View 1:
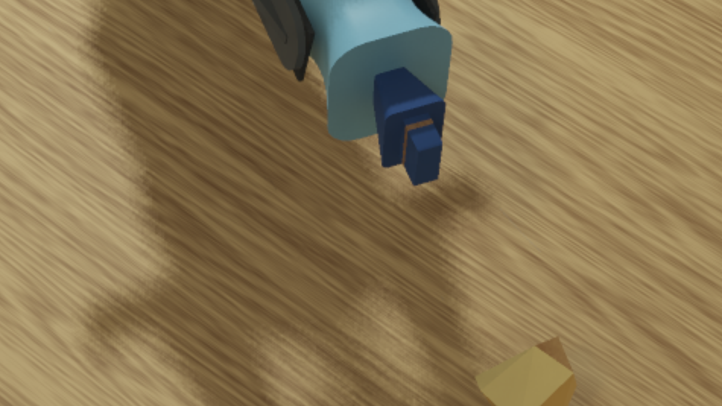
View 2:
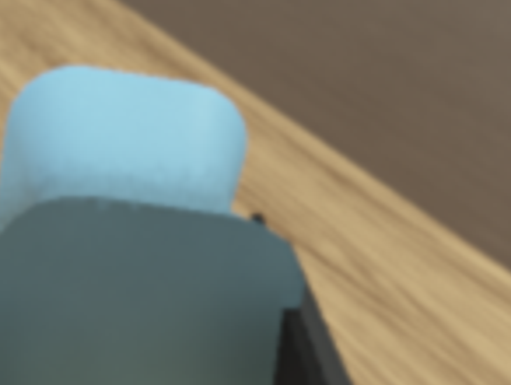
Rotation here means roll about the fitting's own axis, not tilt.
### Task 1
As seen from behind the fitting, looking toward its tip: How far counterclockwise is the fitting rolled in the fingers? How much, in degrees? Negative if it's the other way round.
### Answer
-9

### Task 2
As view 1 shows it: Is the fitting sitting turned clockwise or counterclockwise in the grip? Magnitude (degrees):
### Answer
Counterclockwise, 9 deg

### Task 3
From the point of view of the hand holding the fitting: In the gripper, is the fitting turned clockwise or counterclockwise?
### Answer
Clockwise

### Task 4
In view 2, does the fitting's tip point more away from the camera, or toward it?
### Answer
Away
